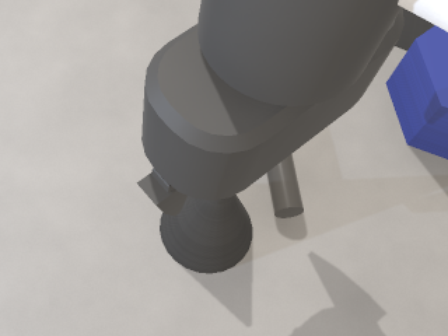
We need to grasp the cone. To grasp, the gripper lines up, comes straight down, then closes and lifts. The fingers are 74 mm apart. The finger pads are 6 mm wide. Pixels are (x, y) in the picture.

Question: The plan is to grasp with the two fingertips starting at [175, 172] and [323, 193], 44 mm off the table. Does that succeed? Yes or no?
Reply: No
